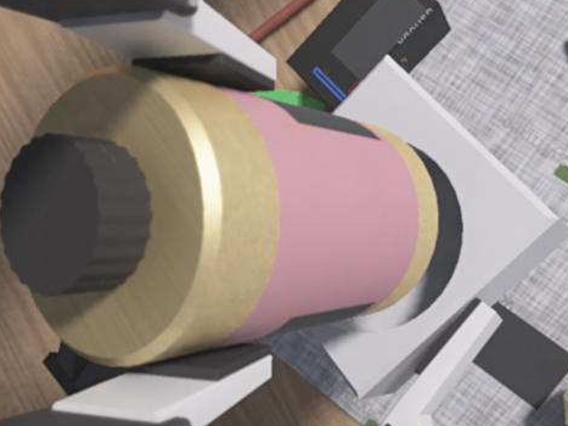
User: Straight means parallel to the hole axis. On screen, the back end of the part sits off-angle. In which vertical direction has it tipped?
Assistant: Down
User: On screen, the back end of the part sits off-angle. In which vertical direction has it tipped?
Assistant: Down
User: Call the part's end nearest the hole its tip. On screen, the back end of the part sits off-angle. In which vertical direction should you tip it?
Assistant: Up
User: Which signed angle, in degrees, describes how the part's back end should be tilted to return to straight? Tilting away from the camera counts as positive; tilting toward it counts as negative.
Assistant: -3°
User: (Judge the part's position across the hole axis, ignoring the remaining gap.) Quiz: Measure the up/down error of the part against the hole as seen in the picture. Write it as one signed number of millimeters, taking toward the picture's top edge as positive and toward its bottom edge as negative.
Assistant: +3 mm
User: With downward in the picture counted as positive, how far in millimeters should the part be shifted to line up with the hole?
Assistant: +3 mm
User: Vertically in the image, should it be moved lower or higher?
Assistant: Lower
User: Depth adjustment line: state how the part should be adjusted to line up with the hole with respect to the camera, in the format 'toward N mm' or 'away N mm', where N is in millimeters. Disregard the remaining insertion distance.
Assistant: away 1 mm
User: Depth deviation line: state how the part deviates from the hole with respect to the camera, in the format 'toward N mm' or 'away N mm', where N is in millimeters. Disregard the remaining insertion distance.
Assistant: toward 1 mm
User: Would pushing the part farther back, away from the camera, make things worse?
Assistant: No
